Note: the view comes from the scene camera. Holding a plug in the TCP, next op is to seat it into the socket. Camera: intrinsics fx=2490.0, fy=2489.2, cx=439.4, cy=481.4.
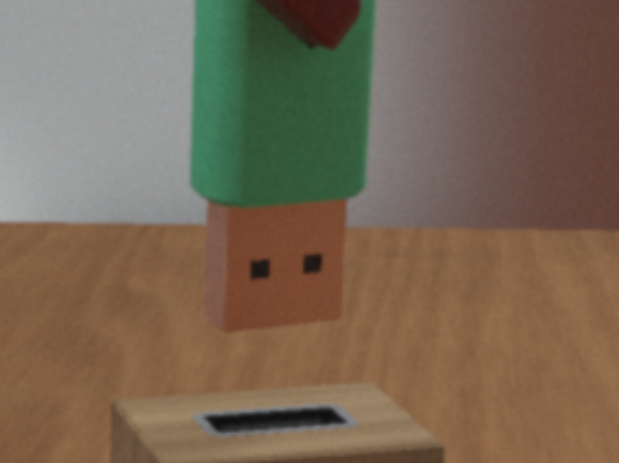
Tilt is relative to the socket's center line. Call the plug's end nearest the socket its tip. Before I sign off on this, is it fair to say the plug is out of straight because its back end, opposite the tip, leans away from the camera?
No
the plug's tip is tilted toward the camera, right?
no
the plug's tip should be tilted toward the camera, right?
yes
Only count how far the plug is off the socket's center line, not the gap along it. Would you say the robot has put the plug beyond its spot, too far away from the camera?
Yes
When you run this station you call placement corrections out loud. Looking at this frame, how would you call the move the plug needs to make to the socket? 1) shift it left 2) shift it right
2
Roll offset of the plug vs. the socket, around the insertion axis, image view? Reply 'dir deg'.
ccw 9
